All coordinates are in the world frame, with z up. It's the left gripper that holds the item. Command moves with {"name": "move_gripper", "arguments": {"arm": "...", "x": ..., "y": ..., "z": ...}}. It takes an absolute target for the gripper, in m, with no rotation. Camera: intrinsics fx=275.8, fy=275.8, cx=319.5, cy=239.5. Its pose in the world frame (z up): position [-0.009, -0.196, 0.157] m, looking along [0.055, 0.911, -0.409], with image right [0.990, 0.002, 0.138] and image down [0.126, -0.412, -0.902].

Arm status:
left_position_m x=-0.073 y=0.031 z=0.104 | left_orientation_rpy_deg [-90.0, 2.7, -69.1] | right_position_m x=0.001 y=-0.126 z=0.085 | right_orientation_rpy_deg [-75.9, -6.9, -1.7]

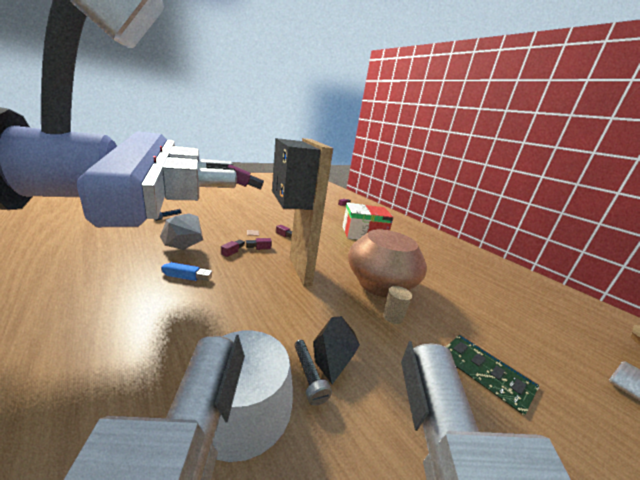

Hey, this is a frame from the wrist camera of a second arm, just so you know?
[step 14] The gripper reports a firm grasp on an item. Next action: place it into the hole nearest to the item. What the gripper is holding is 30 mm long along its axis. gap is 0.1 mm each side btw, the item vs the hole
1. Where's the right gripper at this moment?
x=0.001 y=-0.126 z=0.085
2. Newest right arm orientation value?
[-75.9, -6.9, -1.7]
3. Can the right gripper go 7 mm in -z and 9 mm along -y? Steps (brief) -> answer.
Now at x=0.001 y=-0.126 z=0.085
Move by x=0.000 y=-0.009 z=-0.007
x: 0.001 + 0.000 = 0.001
y: -0.126 - 0.009 = -0.135
z: 0.085 - 0.007 = 0.078
Answer: {"name": "move_gripper", "arguments": {"arm": "right", "x": 0.001, "y": -0.135, "z": 0.078}}
